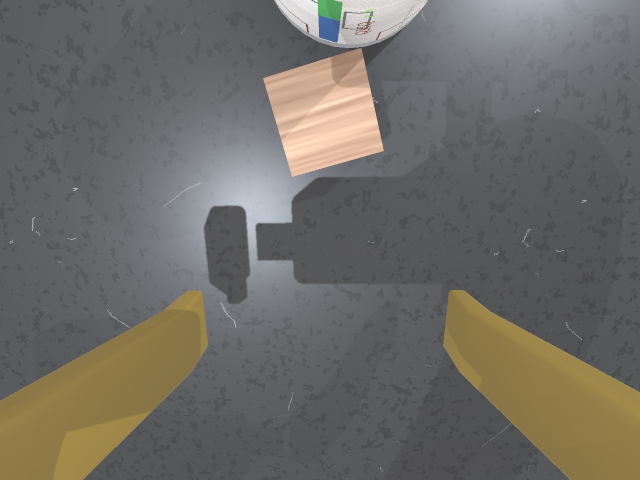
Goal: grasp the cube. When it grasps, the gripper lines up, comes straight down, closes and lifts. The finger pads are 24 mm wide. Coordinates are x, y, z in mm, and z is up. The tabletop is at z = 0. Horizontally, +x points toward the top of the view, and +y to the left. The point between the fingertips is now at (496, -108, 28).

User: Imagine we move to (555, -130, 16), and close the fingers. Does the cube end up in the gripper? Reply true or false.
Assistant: true

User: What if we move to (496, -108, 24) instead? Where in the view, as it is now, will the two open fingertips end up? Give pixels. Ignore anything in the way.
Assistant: (209, 314) and (442, 314)

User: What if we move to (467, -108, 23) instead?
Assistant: (216, 374) and (433, 374)

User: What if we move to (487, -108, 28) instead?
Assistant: (207, 341) and (443, 341)

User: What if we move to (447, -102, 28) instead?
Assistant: (202, 424) and (419, 425)

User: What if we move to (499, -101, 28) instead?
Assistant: (184, 312) and (426, 312)

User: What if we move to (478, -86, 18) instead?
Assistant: (165, 345) and (379, 345)
